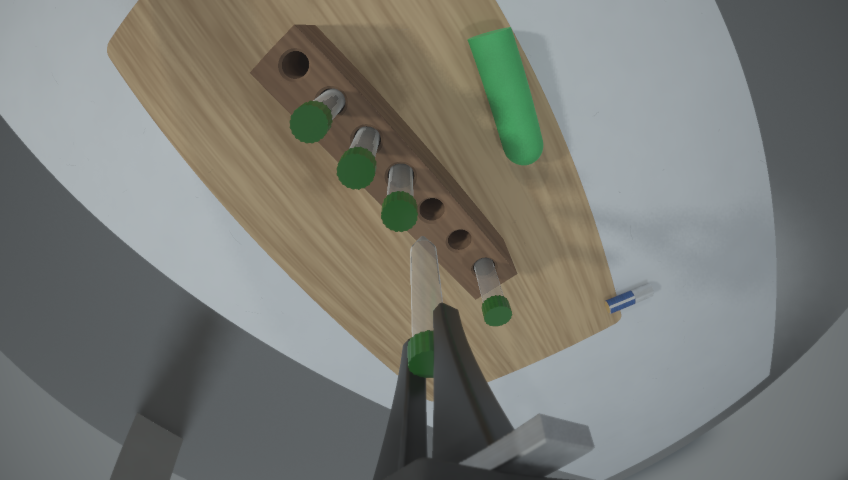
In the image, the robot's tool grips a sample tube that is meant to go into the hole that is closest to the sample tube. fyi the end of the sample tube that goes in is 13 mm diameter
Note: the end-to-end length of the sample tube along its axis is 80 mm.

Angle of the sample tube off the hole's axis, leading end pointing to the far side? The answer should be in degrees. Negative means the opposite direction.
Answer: 0.0

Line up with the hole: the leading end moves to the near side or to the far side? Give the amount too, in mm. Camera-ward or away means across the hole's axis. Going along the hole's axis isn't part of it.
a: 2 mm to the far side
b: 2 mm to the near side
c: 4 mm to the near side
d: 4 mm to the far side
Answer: b

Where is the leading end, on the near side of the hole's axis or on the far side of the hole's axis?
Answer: far side
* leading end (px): (422, 238)
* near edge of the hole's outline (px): (431, 199)
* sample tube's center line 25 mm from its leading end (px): (424, 268)
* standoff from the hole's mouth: 26 mm
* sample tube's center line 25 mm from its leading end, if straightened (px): (424, 268)
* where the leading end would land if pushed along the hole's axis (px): (420, 214)
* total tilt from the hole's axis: 0.0 degrees
